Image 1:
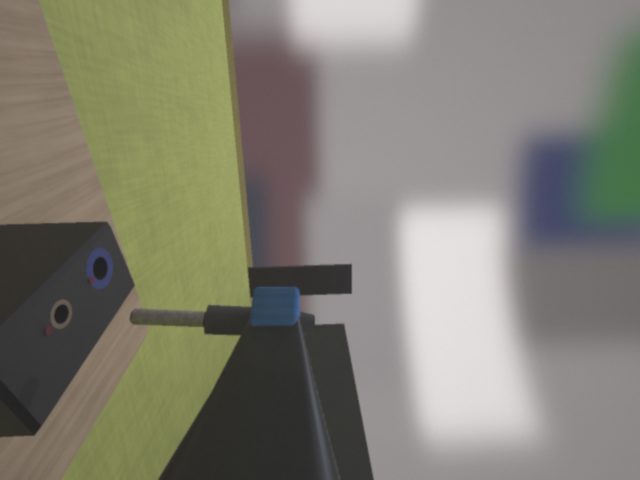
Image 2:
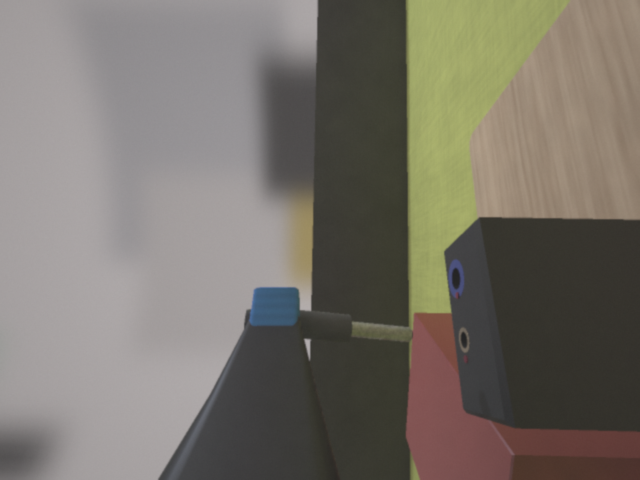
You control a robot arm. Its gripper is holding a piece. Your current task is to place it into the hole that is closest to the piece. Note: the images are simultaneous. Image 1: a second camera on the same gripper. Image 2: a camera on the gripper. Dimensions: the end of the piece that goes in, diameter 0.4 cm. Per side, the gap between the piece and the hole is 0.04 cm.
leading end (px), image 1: (131, 316)
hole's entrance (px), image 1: (61, 314)
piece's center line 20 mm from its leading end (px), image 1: (215, 319)
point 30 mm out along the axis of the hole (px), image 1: (186, 309)
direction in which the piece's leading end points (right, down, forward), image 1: [-0.98, -0.08, -0.16]
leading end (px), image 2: (410, 334)
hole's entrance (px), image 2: (464, 339)
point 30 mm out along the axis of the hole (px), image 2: (358, 337)
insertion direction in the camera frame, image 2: [1.00, 0.02, -0.01]
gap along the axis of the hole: 15.7 mm
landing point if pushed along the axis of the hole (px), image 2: (467, 336)
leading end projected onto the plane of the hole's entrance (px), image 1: (67, 318)
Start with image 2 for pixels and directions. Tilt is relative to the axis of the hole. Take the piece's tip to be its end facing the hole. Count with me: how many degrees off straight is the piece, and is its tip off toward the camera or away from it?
9 degrees, away from the camera.
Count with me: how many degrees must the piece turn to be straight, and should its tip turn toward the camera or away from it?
9 degrees, toward the camera.
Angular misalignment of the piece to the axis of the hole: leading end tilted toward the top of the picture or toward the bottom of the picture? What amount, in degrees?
4° down
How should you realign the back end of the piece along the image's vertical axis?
Tilt it down
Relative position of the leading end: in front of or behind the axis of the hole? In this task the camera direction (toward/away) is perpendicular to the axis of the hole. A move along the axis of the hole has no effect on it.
in front
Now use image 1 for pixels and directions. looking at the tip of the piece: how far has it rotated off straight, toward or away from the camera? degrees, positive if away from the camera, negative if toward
-9°
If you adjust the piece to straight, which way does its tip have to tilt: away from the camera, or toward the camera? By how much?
Away from the camera, 9 degrees
